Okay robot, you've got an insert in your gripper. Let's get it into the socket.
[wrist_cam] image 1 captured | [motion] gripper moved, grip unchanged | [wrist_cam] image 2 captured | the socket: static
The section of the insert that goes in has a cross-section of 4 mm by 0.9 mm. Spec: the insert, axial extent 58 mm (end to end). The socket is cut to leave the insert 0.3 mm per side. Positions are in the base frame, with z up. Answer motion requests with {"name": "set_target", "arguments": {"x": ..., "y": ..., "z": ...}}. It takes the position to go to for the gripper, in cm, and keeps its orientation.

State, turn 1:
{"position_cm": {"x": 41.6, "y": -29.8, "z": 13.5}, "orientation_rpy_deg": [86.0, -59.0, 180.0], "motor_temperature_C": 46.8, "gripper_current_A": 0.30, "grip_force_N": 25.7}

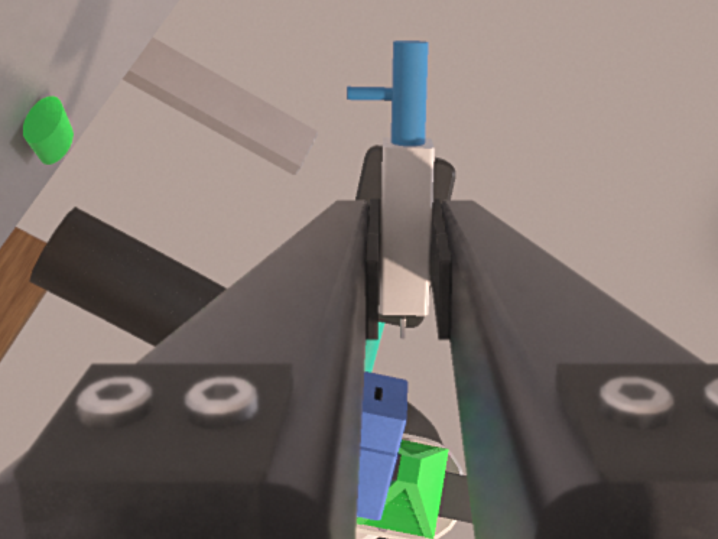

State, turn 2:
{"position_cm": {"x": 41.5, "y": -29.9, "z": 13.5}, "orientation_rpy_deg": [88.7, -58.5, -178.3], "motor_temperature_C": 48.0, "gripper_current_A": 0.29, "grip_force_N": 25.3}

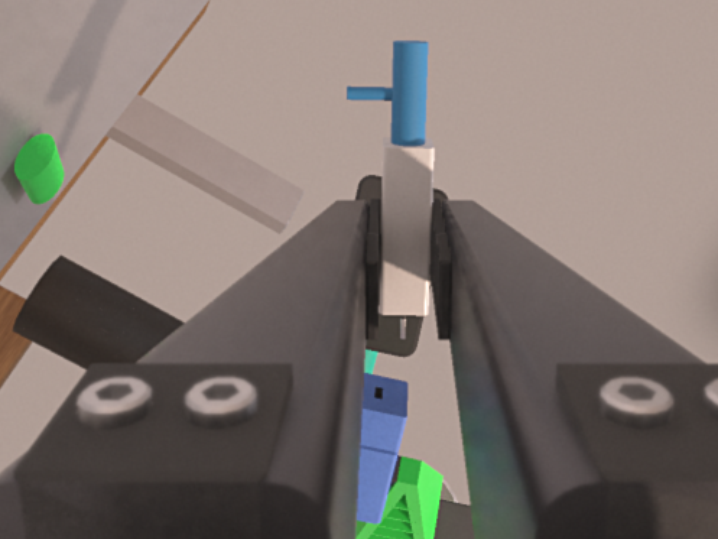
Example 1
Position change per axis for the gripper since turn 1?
{"x": -0.1, "y": -0.1, "z": 0.0}
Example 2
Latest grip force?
25.3 N
